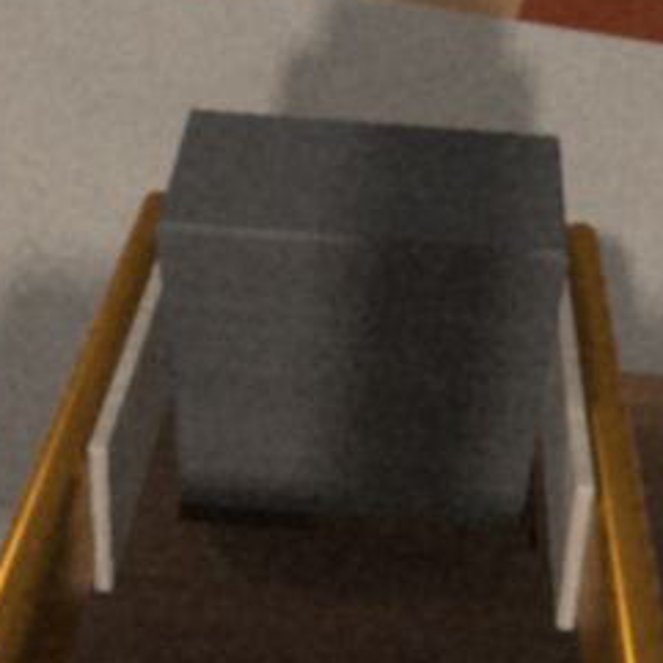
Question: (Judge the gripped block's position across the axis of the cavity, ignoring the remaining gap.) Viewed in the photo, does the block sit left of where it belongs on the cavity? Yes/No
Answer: Yes
